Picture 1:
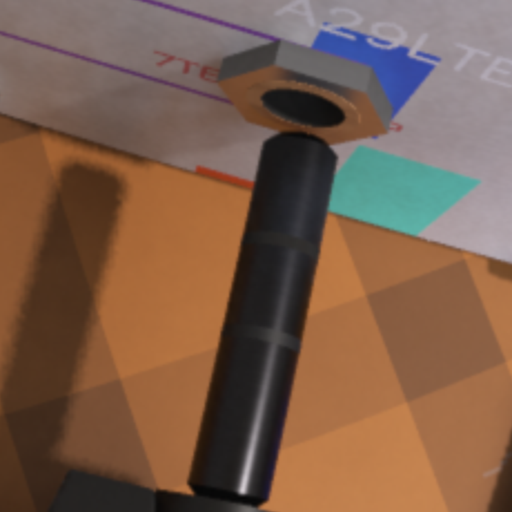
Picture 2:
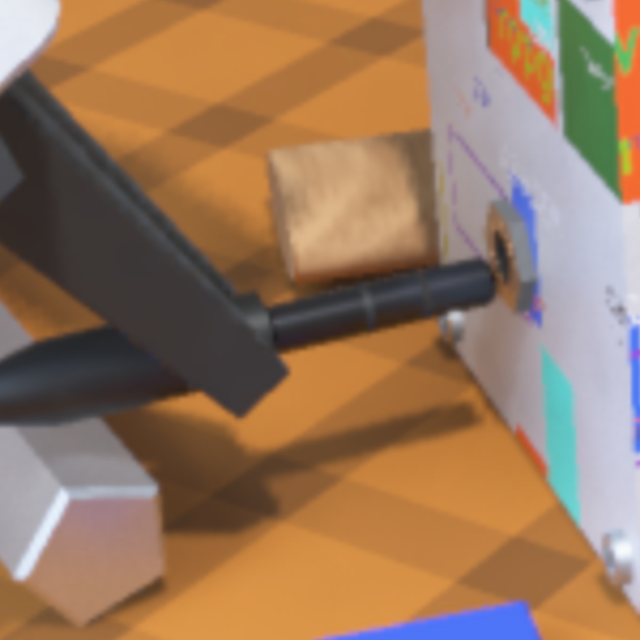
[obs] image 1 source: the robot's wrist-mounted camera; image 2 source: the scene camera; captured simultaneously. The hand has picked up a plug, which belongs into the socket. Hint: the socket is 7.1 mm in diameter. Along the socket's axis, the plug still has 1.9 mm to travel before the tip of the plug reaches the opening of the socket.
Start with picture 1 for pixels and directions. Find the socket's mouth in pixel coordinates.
x=302, y=108
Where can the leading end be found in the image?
x=302, y=141
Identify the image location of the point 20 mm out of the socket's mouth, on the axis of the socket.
x=242, y=345
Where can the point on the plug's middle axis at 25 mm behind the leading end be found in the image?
x=239, y=441
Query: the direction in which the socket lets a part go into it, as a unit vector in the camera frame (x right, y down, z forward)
[0.25, -0.88, 0.41]
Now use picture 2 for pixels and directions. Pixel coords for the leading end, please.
x=491, y=279
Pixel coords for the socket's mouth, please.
x=502, y=257
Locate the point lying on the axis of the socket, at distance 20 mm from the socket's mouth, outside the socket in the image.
x=349, y=290
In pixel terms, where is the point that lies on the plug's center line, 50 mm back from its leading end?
x=102, y=370
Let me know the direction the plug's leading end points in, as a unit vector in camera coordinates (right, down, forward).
[0.90, -0.19, 0.39]
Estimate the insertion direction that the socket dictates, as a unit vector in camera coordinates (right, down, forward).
[0.92, -0.18, 0.36]
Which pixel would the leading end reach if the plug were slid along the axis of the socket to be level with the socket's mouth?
x=505, y=276
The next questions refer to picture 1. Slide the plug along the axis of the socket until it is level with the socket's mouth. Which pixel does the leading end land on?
x=307, y=120
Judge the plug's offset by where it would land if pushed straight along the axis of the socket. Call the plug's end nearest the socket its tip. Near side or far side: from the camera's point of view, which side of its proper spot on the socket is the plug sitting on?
Far side
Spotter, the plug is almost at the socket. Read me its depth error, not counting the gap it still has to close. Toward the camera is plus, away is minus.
-2 mm
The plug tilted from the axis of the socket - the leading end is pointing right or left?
Left
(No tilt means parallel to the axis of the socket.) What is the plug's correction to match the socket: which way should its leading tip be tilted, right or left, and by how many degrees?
Right, 2.3 degrees
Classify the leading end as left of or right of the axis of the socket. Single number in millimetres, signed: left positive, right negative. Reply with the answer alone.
-1
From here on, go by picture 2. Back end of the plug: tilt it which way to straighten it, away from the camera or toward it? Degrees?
Away from the camera, 2.0°
